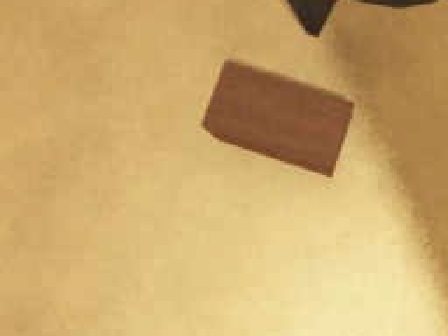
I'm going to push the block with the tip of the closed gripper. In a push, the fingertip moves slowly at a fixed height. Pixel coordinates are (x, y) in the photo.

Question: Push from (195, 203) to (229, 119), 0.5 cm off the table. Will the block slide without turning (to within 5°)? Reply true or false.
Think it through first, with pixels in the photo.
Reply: In the photo, it goes mostly up.
The center of mass is at (281, 122). Projected to the push's height, it's at (283, 128).
The push's line passes left of the center of mass.
Pushing up, left of the center of mass, turns it clockwise.
Answer: false
